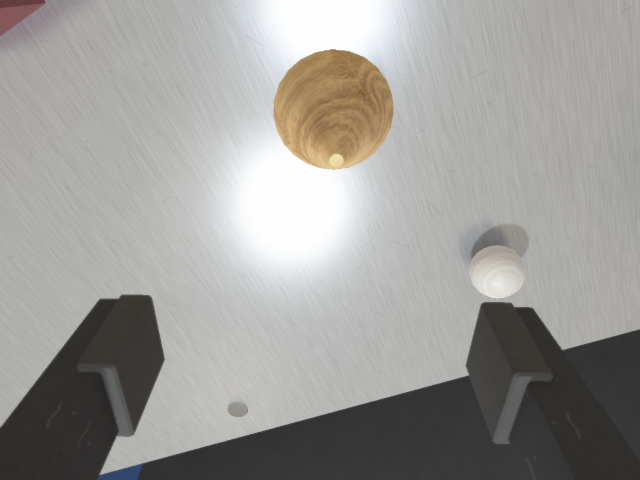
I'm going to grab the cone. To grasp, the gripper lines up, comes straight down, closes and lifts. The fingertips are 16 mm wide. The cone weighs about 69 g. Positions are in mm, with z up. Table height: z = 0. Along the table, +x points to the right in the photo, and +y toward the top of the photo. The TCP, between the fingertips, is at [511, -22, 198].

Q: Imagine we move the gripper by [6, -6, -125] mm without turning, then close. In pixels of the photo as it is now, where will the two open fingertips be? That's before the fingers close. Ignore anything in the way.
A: [259, 154] and [406, 158]

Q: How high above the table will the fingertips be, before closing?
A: 73 mm

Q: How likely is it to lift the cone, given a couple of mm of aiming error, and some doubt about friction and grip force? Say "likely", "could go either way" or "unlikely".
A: likely
